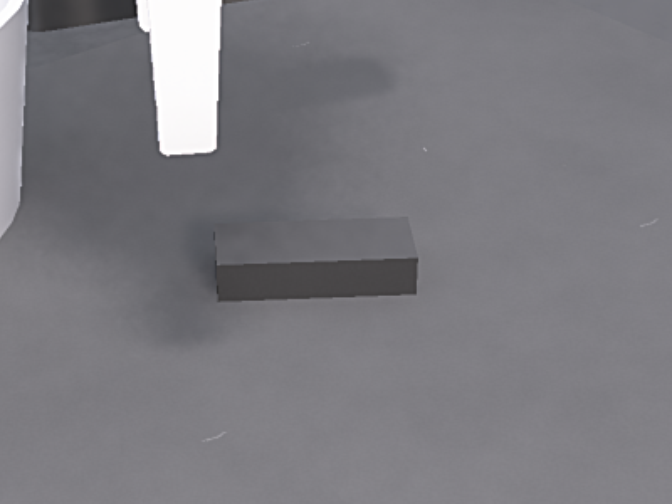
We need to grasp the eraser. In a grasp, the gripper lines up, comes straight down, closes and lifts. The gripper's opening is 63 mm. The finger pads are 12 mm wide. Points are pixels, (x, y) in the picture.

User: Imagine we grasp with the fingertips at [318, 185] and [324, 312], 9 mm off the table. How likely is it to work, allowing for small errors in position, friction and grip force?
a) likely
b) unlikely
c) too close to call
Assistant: c
